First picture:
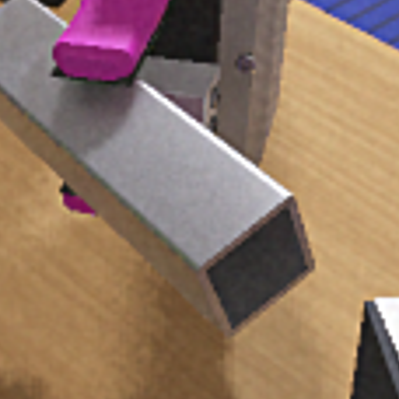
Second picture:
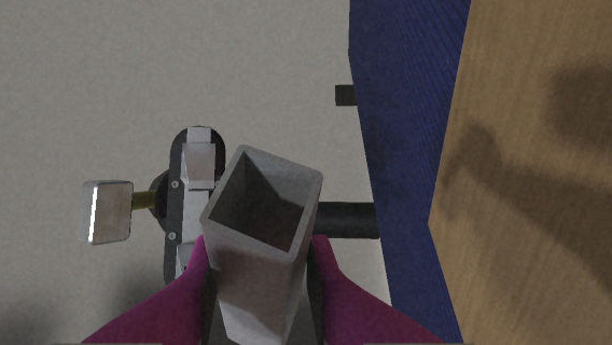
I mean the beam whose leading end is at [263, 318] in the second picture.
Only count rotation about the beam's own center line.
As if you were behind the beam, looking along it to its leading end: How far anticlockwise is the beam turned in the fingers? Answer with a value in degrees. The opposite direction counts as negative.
-23
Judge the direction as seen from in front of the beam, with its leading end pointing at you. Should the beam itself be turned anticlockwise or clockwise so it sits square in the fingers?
clockwise
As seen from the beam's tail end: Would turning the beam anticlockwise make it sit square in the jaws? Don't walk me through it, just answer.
yes
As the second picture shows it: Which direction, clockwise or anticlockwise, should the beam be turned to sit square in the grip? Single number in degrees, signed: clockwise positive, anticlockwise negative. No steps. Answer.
-23
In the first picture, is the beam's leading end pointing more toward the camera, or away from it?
toward
